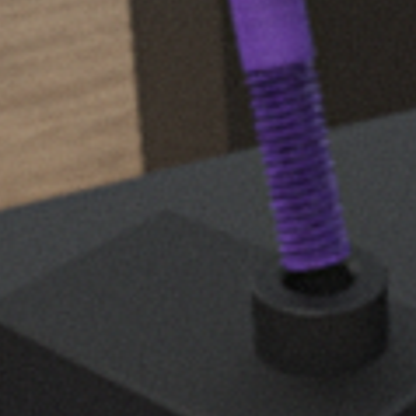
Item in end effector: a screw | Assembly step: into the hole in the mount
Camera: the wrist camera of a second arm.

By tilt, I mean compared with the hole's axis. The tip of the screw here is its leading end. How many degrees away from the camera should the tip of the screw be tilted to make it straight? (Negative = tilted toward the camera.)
17°

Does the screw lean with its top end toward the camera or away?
away

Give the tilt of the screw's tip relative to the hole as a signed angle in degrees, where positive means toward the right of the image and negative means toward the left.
+9°

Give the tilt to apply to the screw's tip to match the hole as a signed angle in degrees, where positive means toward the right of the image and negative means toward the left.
-9°
